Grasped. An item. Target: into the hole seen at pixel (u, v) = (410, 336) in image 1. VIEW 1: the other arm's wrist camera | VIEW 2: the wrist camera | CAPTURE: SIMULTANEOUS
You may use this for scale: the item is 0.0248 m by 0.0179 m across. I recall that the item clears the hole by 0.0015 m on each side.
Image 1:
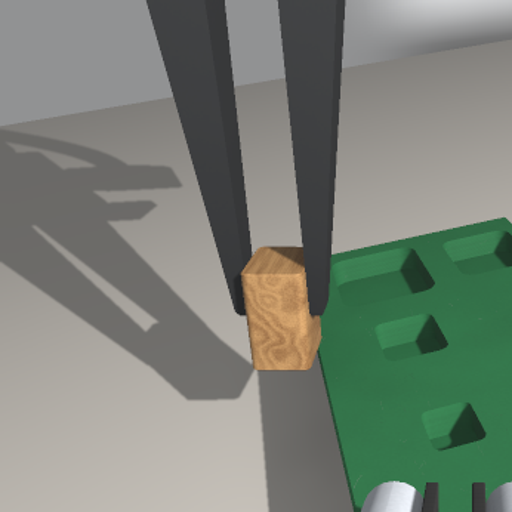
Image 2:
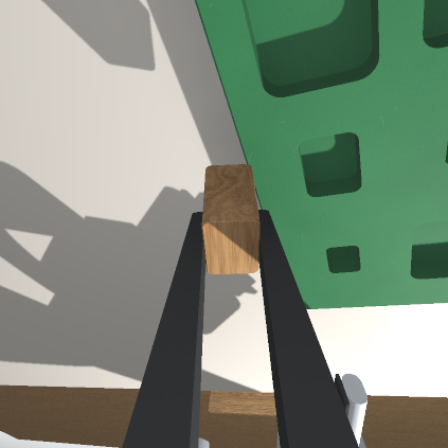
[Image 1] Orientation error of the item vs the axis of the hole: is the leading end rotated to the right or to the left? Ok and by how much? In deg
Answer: 8° left
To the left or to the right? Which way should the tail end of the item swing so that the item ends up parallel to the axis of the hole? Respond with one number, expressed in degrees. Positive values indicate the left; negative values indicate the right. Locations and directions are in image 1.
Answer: 8
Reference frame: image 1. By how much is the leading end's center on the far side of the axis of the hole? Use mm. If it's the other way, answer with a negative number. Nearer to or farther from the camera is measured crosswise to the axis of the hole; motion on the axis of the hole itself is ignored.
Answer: -1
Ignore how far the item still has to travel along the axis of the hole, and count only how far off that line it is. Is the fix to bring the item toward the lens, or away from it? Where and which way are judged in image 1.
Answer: Away from the lens, 1 mm.
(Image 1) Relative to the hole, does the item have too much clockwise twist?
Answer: Yes.
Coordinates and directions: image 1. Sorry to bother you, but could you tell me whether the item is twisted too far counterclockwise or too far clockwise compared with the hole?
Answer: Clockwise
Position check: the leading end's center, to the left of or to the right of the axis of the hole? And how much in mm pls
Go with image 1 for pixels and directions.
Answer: 39 mm left
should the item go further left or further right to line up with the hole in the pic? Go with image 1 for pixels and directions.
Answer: further right
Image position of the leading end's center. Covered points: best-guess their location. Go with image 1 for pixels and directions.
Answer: [288, 352]
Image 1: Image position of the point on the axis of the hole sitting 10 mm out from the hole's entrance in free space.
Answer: [405, 309]
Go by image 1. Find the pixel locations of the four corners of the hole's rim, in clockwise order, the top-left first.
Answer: [372, 325], [430, 311], [450, 347], [387, 363]
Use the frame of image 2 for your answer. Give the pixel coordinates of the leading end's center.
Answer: [229, 190]
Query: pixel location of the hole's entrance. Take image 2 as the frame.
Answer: [330, 167]
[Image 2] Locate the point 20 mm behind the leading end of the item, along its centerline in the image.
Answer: [230, 225]
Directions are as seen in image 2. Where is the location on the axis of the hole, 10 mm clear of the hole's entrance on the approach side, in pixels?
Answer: [334, 184]
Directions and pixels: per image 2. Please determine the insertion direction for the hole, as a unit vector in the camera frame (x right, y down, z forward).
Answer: [0.12, -0.63, 0.77]
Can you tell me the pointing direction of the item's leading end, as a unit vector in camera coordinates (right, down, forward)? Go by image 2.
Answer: [-0.01, -0.59, 0.81]
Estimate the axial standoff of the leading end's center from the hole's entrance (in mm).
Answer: 4
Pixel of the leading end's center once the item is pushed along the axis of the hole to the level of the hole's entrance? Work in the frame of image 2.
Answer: [230, 183]
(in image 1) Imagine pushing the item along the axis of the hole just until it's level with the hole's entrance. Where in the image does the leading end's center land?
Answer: [292, 364]
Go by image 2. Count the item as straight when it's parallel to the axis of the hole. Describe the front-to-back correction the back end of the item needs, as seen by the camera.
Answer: Leaning away from the camera
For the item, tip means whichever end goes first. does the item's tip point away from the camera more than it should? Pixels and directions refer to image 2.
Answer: yes
